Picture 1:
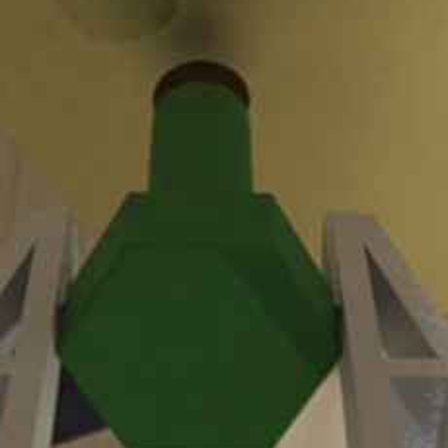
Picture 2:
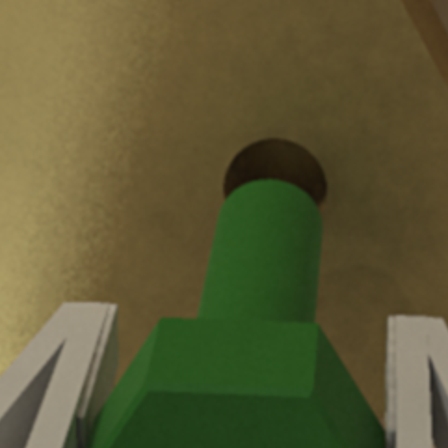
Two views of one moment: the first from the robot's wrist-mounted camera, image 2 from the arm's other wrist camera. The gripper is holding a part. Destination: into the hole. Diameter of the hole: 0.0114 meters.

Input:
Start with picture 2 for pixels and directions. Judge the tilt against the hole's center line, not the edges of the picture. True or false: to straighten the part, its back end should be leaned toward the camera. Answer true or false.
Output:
true

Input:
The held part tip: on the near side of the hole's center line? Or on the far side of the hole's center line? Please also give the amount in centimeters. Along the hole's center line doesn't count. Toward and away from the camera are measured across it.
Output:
0.19 cm to the far side

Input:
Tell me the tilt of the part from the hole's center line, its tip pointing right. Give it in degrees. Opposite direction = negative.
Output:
-4

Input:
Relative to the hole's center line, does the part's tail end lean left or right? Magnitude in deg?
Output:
4° right
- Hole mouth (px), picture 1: (201, 100)
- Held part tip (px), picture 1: (201, 127)
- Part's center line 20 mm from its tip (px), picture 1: (200, 210)
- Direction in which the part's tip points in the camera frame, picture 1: [-0.01, -0.49, 0.87]
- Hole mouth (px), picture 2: (275, 189)
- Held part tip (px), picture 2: (269, 227)
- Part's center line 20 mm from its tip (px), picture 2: (255, 327)
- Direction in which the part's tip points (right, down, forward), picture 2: [0.05, -0.37, 0.93]
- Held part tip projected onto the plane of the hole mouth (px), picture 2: (276, 207)
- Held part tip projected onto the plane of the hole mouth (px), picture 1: (199, 86)
